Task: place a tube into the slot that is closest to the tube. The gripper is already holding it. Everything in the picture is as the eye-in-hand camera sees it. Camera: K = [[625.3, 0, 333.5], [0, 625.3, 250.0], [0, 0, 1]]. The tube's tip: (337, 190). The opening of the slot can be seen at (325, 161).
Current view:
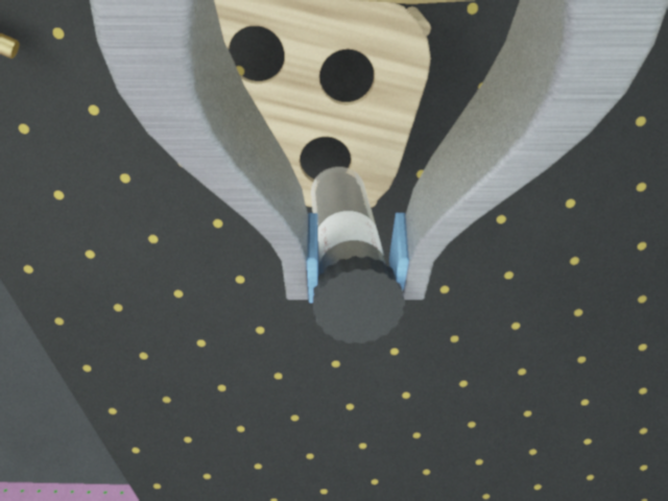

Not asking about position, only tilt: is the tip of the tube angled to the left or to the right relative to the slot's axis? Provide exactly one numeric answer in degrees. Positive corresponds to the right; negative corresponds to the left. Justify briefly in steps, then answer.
Tip at (337, 190)
50 mm back along its center line: (355, 284)
If it were straight, that would be at (343, 282)
The difference has a component of 11.8 px to the right
At about 4.39 px/mm, that's 11.8 / 4.39 = 2.7 mm
Its tail end leans asin(2.7 / 50) = 3° that way, so its tip points to the left
Answer: -3

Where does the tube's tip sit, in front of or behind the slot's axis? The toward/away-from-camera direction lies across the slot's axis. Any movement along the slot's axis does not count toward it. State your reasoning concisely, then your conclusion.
Tip at (337, 190), slot at (325, 161)
Gap along the axis ≈ 17.7 mm
Pushed straight in, it lands at (336, 167)
Its miss has a component of 6.6 px away from the viewer
Scale that way ≈ 2.92 px/mm
Offset = 6.6 / 2.92 = 2.3 mm
Answer: Behind

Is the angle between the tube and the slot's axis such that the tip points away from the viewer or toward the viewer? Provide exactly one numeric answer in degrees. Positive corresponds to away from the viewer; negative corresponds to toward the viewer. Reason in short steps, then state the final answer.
Tip at (337, 190)
50 mm back along its center line: (355, 284)
If it were straight, that would be at (343, 282)
The difference has a component of 3.4 px away from the viewer
At about 3.68 px/mm, that's 3.4 / 3.68 = 0.9 mm
Its tail end leans asin(0.9 / 50) = 1° that way, so its tip points toward the viewer
Answer: -1

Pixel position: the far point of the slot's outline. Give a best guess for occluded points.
(326, 185)

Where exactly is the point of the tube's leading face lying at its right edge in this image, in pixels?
(361, 188)

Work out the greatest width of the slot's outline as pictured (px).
52 px

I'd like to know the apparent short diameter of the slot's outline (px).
49 px

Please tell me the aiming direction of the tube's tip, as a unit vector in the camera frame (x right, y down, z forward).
[-0.07, -0.51, 0.85]

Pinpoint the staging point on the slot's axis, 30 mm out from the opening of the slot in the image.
(326, 202)

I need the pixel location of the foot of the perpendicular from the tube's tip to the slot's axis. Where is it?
(325, 183)
